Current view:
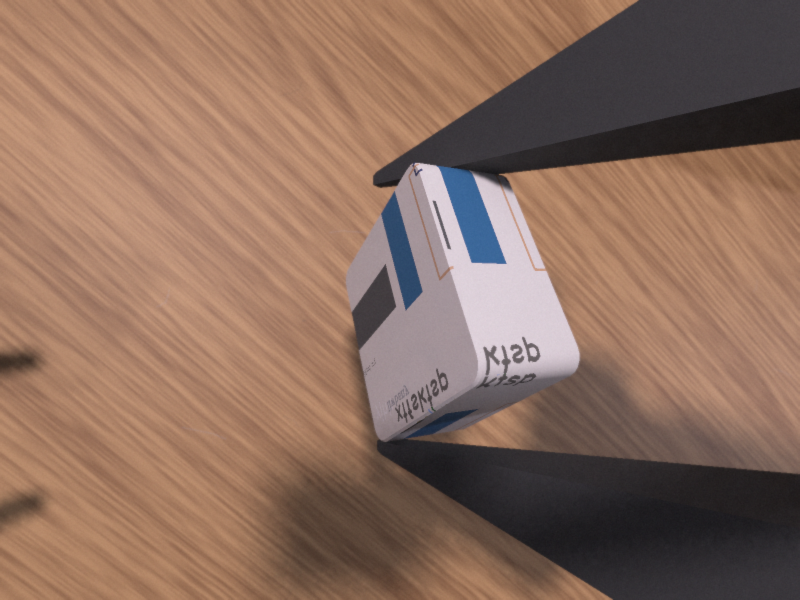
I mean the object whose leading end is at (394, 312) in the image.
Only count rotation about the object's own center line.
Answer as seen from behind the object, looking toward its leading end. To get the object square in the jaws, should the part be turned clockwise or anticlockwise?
anticlockwise

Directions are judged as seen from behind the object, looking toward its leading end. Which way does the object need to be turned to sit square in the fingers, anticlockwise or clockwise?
anticlockwise
